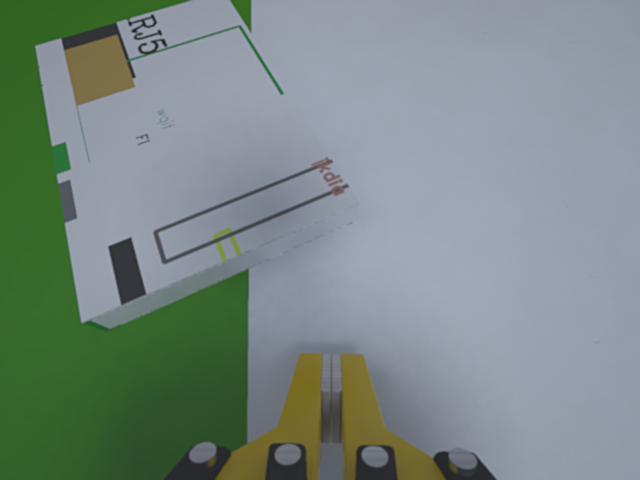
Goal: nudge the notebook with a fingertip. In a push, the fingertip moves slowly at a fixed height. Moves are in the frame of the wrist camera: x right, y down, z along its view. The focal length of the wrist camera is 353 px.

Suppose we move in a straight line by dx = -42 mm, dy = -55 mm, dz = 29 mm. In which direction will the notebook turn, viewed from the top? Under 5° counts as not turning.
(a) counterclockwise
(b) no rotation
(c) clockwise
b

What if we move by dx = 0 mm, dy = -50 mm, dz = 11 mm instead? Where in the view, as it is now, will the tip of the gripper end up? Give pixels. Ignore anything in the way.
(330, 208)

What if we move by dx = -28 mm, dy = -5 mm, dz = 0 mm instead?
(235, 359)

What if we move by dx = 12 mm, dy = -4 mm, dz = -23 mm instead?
(386, 398)

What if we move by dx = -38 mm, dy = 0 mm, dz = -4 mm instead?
(197, 383)
